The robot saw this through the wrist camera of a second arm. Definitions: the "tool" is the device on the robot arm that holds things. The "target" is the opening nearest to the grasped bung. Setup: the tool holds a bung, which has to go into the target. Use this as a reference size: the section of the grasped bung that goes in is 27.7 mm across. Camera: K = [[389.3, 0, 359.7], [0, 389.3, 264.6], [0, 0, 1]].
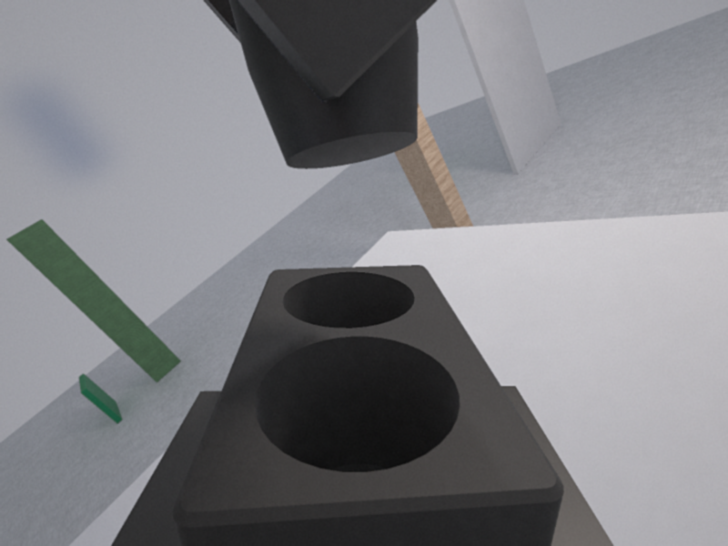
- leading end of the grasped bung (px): [351, 152]
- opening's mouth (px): [348, 295]
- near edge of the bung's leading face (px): [348, 137]
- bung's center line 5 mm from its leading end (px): [345, 122]
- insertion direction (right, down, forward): [0.01, 0.94, 0.35]
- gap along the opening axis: 30.9 mm
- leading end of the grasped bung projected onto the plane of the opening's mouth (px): [354, 317]
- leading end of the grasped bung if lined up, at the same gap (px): [345, 148]
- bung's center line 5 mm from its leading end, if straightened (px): [351, 120]

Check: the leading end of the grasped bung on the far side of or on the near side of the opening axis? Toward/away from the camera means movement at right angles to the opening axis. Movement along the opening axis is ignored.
near side

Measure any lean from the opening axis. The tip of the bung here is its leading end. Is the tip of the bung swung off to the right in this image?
Yes.

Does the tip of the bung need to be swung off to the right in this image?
No.

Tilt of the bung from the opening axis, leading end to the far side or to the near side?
near side

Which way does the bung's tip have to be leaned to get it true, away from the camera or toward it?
Away
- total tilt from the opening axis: 18°
